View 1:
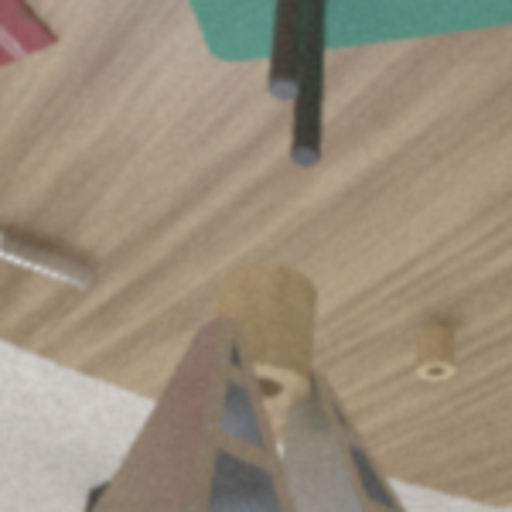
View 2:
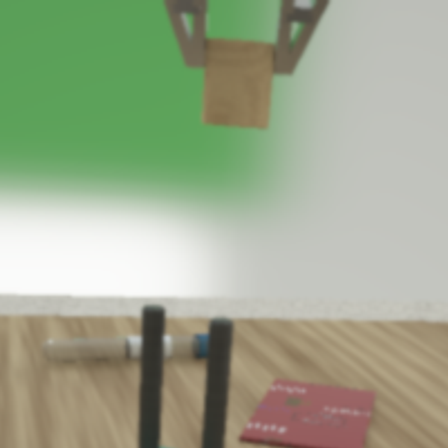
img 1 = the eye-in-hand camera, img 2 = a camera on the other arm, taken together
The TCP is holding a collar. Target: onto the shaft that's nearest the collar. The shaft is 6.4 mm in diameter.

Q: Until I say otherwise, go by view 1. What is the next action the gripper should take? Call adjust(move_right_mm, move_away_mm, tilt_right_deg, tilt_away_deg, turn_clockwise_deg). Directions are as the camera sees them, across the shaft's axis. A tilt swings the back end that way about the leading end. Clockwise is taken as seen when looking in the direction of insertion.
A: adjust(-0.5, 0.4, 0, 0, 0)
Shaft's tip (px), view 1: (283, 90)
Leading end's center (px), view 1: (267, 290)
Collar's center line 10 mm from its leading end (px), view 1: (261, 345)
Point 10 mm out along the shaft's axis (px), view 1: (280, 129)
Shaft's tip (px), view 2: (221, 319)
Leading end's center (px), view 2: (235, 125)
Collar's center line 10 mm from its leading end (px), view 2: (238, 77)
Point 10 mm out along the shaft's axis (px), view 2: (224, 279)
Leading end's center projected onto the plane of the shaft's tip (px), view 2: (221, 320)
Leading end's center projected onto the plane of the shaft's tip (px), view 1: (286, 89)
